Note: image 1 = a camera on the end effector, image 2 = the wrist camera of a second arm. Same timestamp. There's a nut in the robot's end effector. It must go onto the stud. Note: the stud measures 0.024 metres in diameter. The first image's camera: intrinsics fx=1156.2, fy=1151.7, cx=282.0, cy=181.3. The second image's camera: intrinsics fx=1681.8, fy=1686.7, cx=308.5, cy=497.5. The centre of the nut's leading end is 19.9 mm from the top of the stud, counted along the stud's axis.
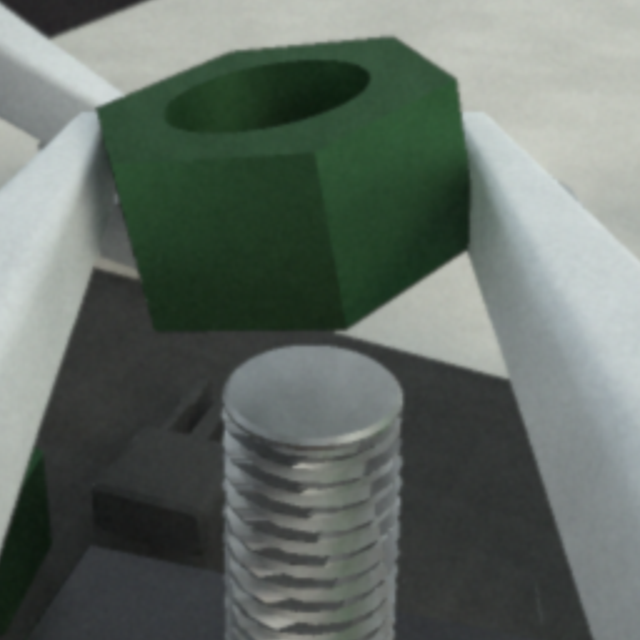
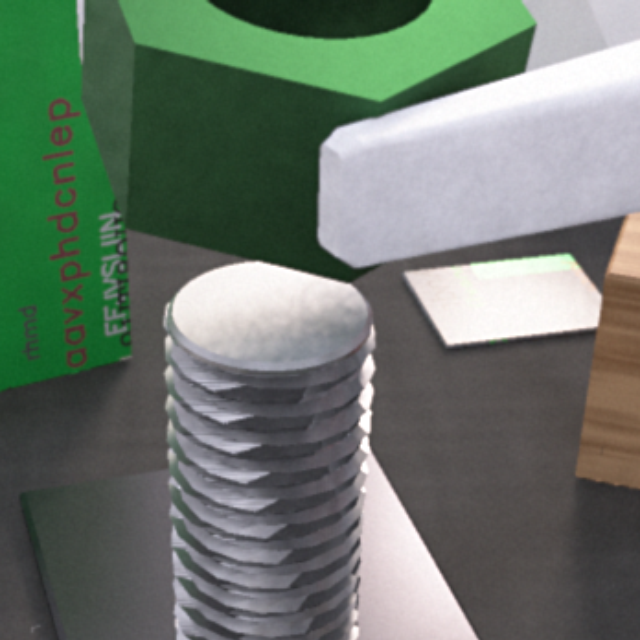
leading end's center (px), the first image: (297, 250)
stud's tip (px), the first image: (312, 388)
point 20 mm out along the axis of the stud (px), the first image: (314, 248)
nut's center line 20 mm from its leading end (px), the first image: (266, 97)
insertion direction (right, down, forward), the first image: [0.00, 0.92, 0.38]
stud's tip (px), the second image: (270, 309)
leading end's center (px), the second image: (285, 151)
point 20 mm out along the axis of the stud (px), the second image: (272, 143)
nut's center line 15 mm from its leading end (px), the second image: (302, 21)
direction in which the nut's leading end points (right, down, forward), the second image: [-0.12, 0.69, 0.71]
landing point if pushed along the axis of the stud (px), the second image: (282, 317)
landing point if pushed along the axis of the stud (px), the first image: (296, 390)
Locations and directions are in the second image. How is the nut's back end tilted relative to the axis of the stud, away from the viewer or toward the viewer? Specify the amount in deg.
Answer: toward, 9°
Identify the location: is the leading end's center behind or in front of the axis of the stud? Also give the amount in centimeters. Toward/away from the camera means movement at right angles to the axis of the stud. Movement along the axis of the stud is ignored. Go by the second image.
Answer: in front, 0.16 cm
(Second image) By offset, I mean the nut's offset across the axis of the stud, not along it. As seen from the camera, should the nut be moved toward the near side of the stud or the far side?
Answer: far
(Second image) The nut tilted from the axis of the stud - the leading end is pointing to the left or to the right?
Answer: left
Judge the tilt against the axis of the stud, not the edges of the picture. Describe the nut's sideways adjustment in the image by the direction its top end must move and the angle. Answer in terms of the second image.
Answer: Left, 5°
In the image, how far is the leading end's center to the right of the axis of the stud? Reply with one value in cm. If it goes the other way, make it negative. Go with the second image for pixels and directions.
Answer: 0.14
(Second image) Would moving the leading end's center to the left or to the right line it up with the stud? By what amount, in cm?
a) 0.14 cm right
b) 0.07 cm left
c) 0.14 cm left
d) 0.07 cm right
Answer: c
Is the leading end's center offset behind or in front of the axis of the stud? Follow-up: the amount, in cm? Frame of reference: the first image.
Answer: in front, 0.04 cm
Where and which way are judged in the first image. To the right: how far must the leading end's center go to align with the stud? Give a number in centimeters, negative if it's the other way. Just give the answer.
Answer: 0.21
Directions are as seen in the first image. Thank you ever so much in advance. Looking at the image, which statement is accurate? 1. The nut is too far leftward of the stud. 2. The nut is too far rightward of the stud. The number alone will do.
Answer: 1
